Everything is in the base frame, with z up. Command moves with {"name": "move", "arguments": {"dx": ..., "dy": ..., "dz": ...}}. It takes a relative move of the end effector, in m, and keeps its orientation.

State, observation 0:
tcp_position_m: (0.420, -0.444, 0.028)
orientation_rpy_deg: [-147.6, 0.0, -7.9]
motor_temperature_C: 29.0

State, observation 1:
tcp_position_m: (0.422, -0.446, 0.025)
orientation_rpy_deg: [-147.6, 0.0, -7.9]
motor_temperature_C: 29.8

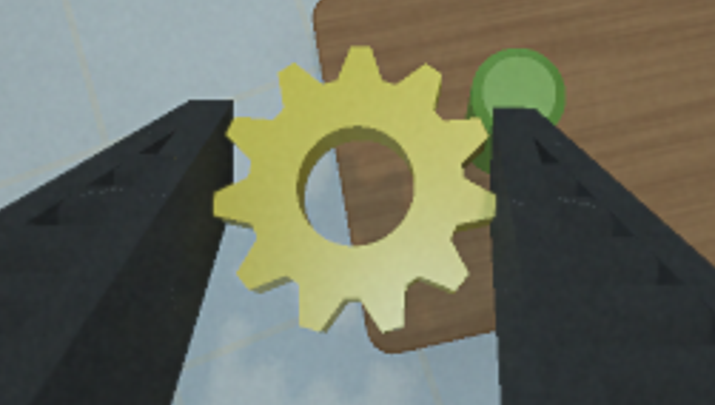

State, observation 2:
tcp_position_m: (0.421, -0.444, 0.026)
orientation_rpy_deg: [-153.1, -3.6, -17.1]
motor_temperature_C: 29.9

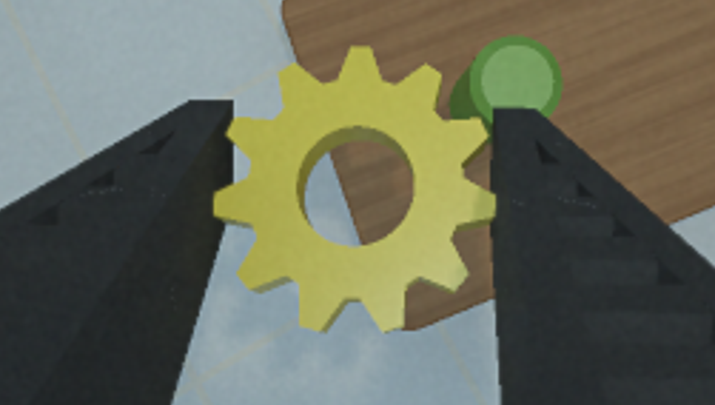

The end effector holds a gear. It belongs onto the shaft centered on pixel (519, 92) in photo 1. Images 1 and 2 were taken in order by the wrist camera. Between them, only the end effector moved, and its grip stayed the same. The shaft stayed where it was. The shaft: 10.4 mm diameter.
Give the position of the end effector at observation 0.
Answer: (0.420, -0.444, 0.028)
